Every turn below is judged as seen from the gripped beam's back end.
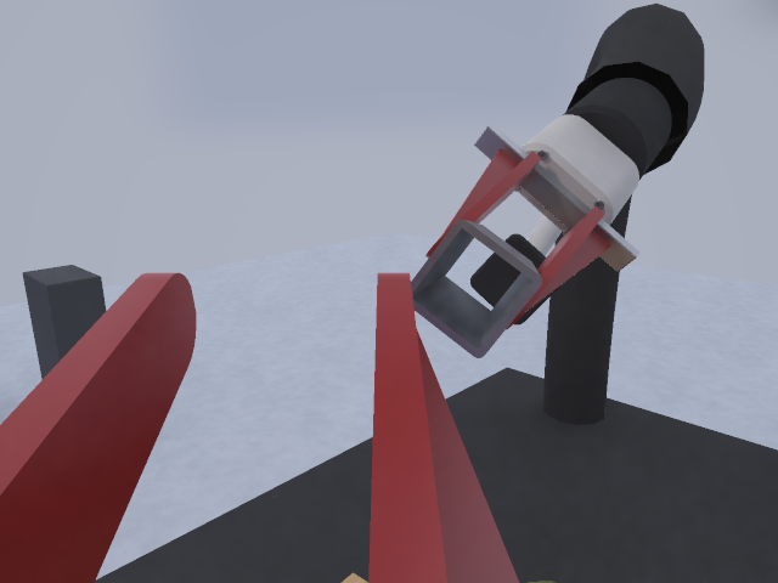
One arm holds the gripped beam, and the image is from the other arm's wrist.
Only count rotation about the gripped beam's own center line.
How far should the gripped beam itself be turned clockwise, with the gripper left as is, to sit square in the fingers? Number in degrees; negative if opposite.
-5
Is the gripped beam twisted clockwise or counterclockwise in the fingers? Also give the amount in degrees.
Clockwise, 5°
